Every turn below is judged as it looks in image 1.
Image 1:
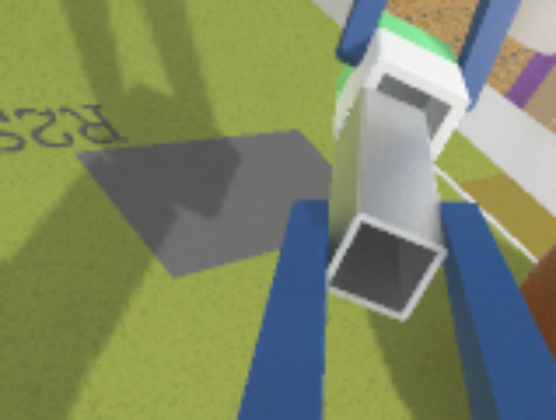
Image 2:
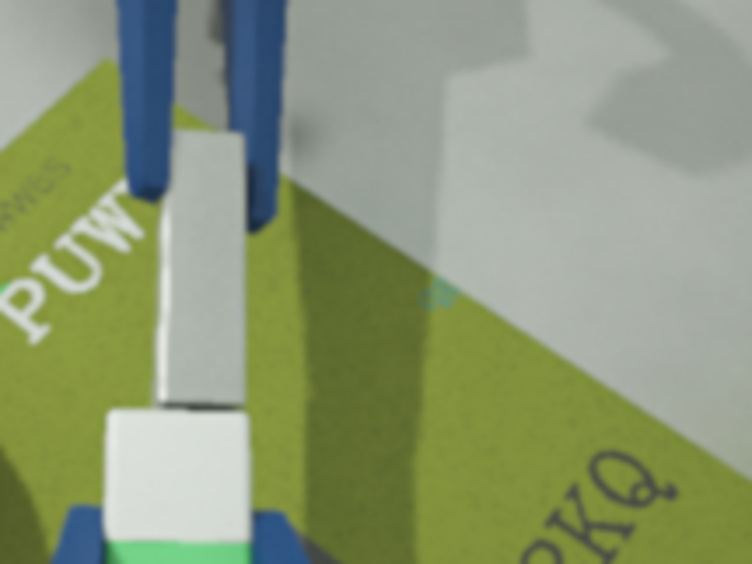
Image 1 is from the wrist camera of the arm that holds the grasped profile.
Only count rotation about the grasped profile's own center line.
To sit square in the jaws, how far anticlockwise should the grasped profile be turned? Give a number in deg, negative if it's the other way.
24
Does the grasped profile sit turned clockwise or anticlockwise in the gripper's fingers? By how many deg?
clockwise, 24°
